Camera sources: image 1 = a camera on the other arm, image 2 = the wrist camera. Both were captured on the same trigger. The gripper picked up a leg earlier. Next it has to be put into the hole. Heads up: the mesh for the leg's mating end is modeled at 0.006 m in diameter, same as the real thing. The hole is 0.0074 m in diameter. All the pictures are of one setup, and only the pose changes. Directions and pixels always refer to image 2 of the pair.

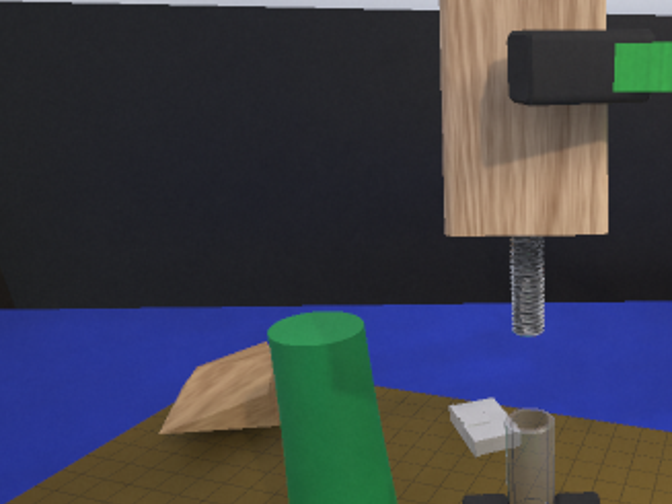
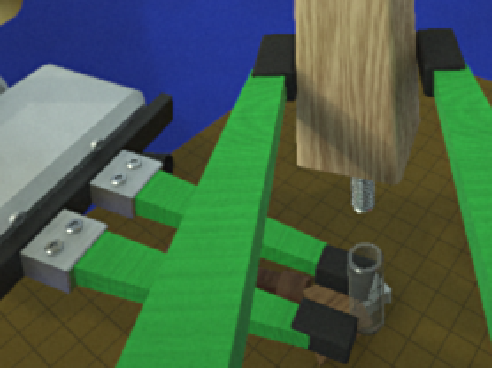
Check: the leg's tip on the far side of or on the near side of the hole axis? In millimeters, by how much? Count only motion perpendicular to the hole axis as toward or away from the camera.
0.0 mm

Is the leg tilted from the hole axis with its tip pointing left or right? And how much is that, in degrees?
0.0°

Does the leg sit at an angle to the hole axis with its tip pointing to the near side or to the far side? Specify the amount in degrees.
0.0°

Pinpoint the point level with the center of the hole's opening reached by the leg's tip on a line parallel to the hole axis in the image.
(365, 256)

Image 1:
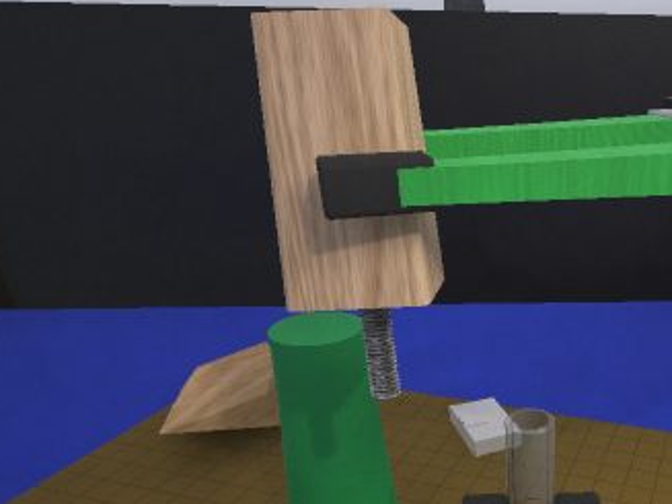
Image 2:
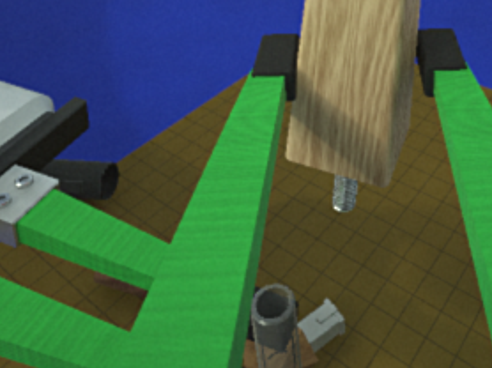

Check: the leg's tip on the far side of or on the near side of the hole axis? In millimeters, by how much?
23.3 mm to the far side

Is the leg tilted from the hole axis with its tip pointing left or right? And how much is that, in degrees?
6.8° left

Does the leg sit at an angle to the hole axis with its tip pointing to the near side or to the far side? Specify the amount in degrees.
1.1° to the far side

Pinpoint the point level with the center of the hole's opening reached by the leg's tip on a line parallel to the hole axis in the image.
(344, 210)

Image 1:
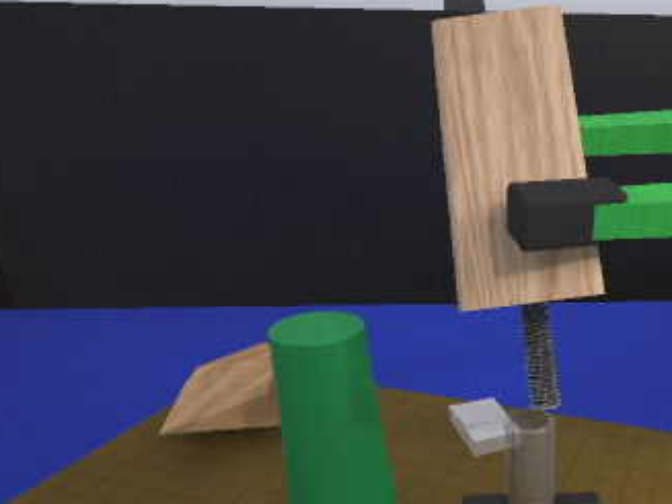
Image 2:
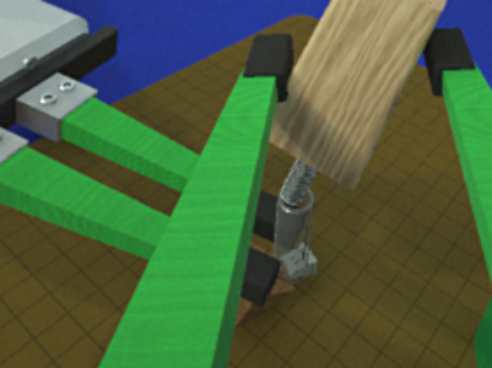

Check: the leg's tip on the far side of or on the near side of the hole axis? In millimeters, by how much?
2.7 mm to the near side

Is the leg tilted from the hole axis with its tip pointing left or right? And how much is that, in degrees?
17.8° left

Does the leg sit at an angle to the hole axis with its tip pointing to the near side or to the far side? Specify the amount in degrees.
0.7° to the near side

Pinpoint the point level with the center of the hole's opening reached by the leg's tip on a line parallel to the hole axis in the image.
(289, 205)

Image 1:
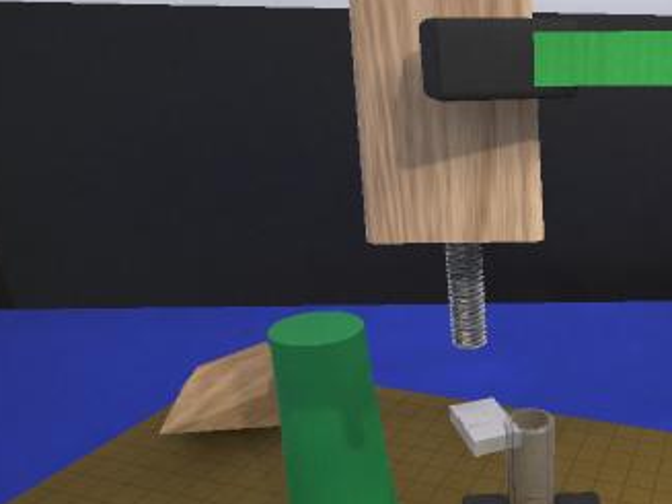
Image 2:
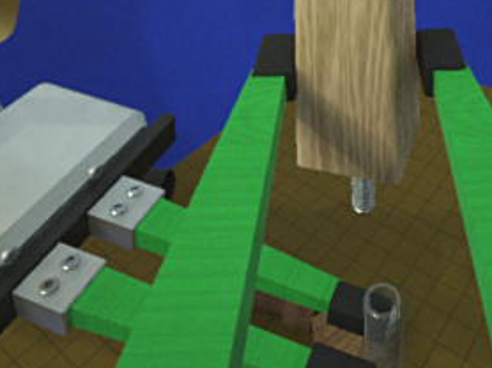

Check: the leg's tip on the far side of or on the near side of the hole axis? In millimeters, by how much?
12.0 mm to the far side

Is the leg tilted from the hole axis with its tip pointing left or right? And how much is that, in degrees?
0.0°

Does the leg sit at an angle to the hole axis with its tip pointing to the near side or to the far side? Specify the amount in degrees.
0.0°

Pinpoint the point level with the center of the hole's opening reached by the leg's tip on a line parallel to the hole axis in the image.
(365, 259)

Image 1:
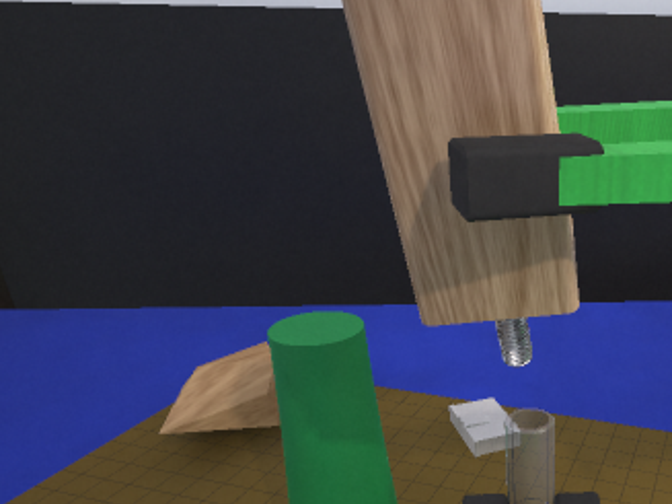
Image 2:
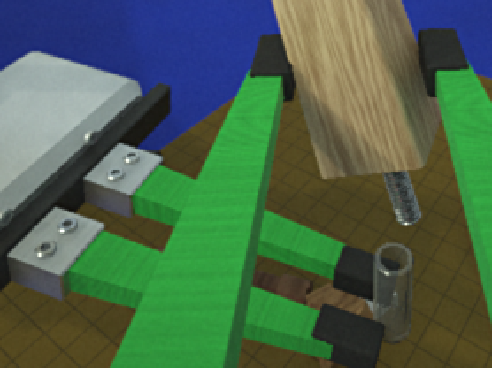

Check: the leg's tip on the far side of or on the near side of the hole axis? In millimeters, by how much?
1.5 mm to the far side

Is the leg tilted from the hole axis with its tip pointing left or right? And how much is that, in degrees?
18.6° right

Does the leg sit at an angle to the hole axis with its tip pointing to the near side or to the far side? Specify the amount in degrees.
10.0° to the near side

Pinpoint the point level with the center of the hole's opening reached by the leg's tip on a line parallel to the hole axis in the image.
(408, 254)

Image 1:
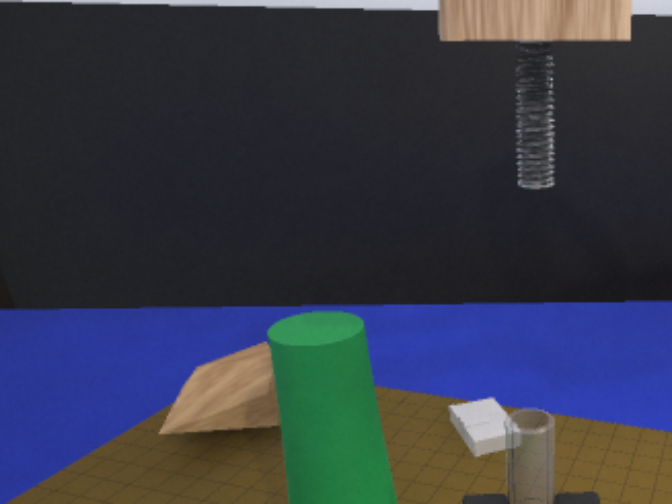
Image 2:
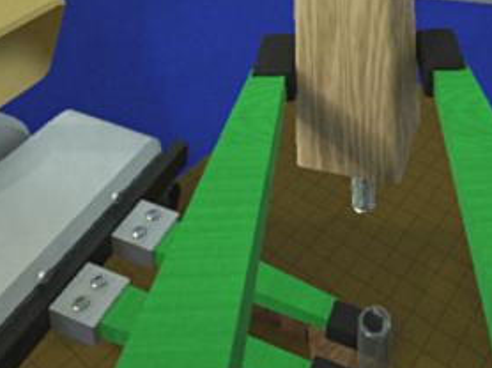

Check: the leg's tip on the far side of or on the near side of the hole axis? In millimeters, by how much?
0.7 mm to the near side

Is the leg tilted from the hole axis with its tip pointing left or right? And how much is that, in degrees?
1.3° right

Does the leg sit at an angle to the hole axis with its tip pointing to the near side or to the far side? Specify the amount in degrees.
0.3° to the near side

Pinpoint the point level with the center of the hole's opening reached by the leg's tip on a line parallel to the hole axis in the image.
(364, 322)
